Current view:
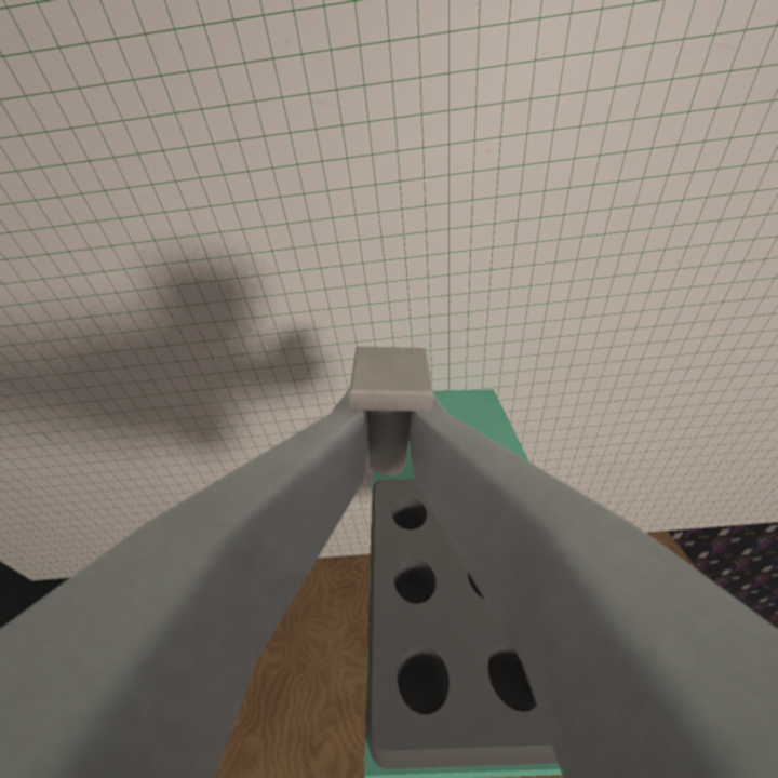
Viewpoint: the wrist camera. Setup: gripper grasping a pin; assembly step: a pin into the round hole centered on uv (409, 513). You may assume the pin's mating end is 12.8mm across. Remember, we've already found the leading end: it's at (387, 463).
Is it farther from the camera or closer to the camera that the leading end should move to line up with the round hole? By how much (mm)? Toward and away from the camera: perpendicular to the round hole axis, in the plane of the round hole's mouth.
11 mm farther
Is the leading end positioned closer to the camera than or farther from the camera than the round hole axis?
closer
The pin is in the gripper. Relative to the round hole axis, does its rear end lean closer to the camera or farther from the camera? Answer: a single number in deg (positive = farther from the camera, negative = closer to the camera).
-4.8
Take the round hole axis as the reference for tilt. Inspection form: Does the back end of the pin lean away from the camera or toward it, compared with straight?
The back end leans 4.8° toward the camera.
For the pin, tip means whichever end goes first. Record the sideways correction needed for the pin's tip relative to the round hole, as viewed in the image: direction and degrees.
Right, 2.0°
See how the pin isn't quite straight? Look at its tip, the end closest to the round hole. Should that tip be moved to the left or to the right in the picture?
Right
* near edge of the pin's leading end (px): (386, 474)
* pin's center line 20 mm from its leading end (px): (389, 422)
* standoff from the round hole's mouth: 44 mm
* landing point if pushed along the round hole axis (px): (387, 534)
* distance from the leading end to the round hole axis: 14 mm
